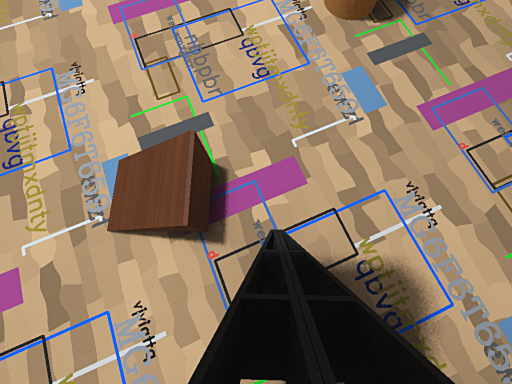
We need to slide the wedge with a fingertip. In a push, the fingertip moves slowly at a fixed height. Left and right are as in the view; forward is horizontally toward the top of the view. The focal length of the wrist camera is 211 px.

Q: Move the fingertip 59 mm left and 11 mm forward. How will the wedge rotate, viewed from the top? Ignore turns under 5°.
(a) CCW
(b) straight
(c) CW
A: c
